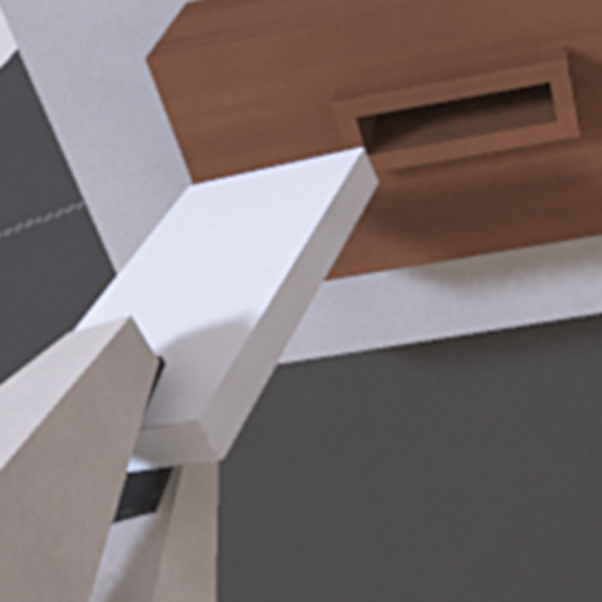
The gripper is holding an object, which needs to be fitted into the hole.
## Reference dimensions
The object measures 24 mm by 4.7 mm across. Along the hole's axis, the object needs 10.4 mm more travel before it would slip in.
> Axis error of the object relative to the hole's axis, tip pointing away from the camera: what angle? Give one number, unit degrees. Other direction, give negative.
-7
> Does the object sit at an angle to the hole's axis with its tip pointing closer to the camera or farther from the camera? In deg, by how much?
7° closer
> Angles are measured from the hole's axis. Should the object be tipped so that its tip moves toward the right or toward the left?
Its tip should move toward the left.
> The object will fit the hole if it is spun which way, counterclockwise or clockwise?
clockwise
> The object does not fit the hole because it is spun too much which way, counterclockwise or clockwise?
counterclockwise
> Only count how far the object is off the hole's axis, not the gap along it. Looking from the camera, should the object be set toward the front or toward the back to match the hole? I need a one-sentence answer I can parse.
It should be set toward the front.
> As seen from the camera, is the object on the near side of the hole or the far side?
far
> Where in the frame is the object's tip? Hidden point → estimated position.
(282, 183)
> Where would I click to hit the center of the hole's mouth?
(456, 119)
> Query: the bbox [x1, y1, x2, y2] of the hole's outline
[355, 81, 558, 156]
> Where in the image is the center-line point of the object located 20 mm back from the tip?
(218, 277)
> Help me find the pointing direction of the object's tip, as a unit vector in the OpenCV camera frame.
[0.20, -0.61, 0.76]
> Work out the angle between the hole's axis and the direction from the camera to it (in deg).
23
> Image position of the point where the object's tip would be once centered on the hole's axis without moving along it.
(452, 155)
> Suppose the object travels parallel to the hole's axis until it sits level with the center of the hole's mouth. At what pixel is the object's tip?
(296, 147)
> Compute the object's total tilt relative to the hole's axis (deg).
11
